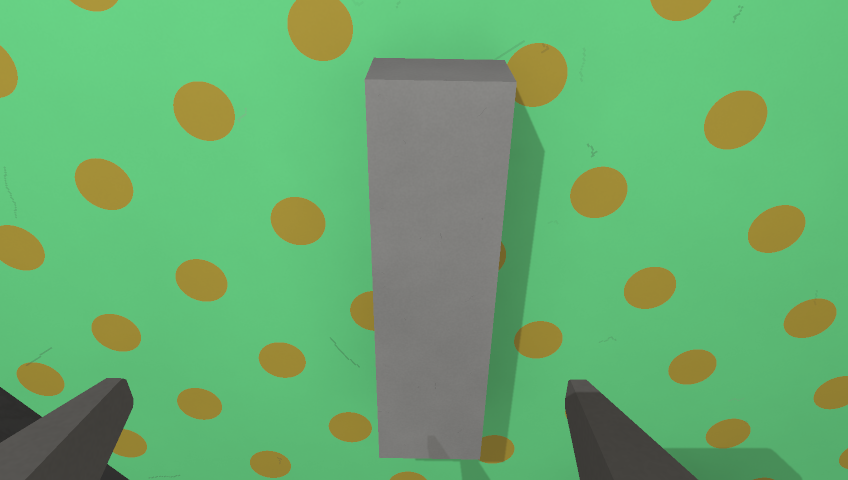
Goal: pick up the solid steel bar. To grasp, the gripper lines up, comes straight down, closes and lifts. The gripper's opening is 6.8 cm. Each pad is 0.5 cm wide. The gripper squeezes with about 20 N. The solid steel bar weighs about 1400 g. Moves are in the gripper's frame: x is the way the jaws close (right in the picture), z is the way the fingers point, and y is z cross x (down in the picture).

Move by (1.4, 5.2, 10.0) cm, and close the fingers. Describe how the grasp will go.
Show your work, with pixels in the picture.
Open fingertips: (339, 292) and (528, 292)
Their height above the table: 1.9 cm
Way in: clear.
The fingers overlap it by 0.9 cm from their tips.
Width at the pads: 4.1 cm
Once gripped, the pads press on it head-on.
Weight: about 1400 g
Center of mass: (433, 284), 0.0 cm horizontally from the middle of where it's gripped
The pads can hold that.
Answer: It's held firmly, and lifts cleanly.
